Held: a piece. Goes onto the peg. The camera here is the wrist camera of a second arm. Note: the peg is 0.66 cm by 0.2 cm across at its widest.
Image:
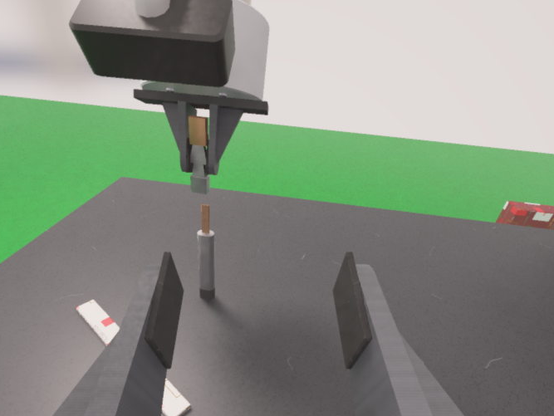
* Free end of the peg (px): [205, 204]
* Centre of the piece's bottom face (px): [200, 191]
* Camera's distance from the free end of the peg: 25.5 cm
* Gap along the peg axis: 10.4 mm
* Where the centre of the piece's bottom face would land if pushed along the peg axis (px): [200, 203]
